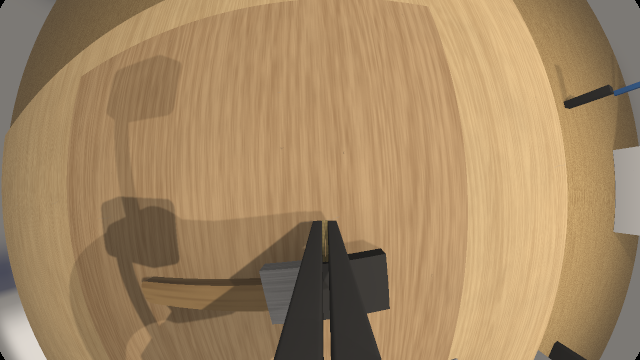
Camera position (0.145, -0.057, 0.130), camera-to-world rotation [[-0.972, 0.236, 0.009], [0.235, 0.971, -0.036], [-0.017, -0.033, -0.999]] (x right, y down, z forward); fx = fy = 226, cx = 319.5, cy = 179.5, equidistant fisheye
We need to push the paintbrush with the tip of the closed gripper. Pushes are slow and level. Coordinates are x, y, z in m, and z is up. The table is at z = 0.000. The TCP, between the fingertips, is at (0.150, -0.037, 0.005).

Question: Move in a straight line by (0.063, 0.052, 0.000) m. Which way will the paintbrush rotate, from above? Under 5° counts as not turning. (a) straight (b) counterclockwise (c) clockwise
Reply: c
